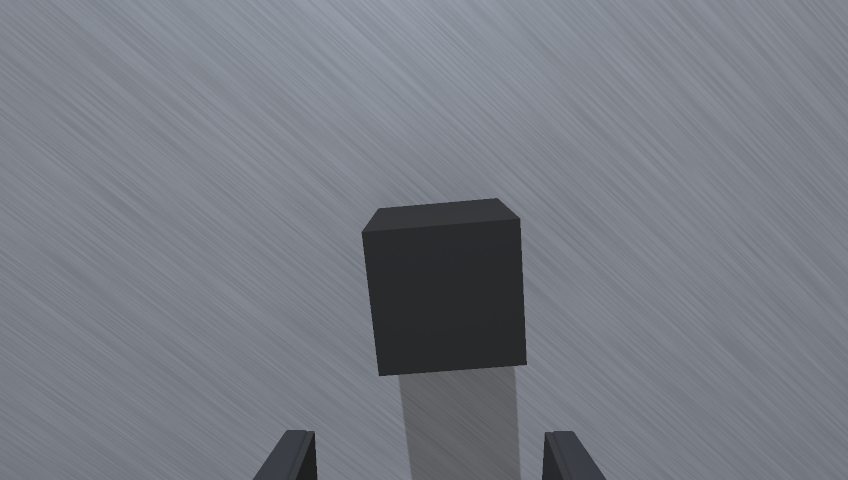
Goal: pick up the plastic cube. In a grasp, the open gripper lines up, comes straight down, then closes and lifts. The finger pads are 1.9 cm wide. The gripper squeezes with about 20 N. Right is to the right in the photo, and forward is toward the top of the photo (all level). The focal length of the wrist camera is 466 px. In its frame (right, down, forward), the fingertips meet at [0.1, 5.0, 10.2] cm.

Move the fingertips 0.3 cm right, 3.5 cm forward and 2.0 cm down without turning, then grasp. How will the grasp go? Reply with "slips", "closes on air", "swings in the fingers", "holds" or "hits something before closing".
holds

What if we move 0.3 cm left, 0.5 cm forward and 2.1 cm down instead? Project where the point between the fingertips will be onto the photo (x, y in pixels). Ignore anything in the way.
[416, 395]

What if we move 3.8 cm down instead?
[429, 380]

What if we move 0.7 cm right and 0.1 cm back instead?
[461, 472]

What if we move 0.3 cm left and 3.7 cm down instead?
[417, 382]

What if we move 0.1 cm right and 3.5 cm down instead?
[431, 385]
